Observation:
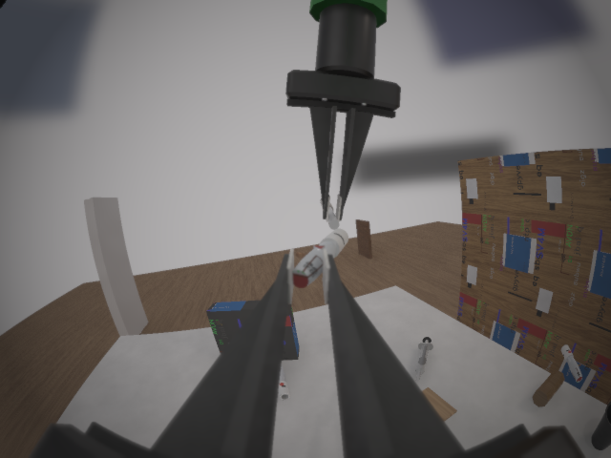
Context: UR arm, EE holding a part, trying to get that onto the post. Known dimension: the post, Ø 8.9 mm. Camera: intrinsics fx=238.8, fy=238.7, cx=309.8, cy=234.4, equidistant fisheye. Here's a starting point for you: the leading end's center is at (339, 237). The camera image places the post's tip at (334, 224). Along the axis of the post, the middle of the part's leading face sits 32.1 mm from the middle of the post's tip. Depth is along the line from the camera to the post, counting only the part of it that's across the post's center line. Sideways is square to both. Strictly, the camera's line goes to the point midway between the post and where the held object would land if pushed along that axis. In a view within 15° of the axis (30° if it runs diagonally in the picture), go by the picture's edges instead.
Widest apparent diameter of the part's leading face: 18 px
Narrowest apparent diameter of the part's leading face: 17 px
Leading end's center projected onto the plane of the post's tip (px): (335, 226)

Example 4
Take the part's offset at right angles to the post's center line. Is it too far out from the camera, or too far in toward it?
Too far out from the camera, 1.5 mm.

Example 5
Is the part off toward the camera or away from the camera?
away from the camera

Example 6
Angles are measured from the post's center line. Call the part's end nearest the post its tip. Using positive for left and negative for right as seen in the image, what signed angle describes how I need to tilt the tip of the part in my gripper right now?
21°
